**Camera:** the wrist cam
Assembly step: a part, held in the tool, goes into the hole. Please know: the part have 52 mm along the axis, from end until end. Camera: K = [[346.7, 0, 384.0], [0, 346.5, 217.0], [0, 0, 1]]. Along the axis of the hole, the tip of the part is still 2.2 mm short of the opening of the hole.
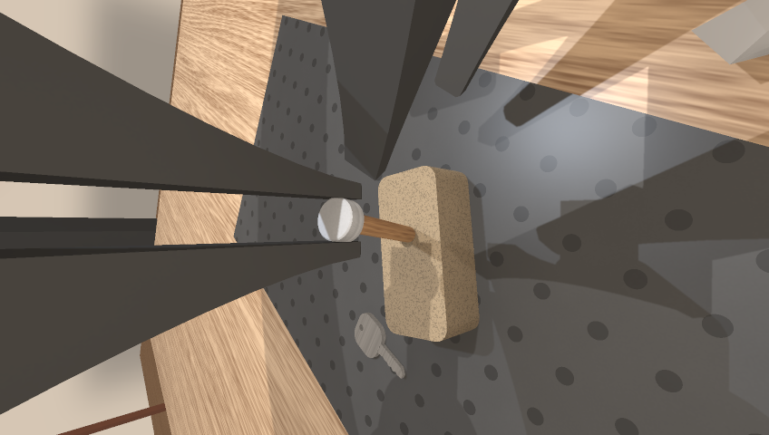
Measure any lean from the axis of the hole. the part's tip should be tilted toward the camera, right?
yes
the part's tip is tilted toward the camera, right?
no
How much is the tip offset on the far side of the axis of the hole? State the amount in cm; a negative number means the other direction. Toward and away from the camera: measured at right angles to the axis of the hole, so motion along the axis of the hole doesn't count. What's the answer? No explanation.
-0.4
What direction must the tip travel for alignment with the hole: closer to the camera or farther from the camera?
Farther
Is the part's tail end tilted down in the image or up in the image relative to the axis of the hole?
Up
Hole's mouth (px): [405, 239]
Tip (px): [408, 234]
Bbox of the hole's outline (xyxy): [400, 231, 411, 247]
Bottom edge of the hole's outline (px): [406, 247]
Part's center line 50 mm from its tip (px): [337, 219]
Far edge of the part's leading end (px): [401, 234]
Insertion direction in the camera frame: [0.74, 0.02, 0.68]
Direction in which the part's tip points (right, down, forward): [0.53, 0.14, 0.84]
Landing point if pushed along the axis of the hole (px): [411, 234]
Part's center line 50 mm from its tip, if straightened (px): [311, 236]
